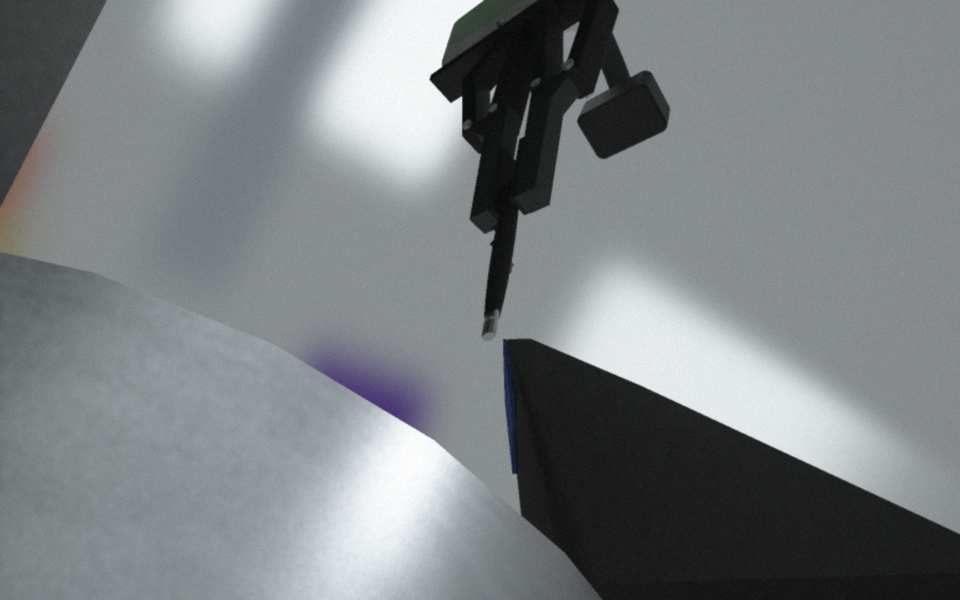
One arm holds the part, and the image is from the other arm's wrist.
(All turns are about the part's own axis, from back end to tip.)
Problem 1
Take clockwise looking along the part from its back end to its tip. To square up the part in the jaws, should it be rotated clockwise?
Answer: no
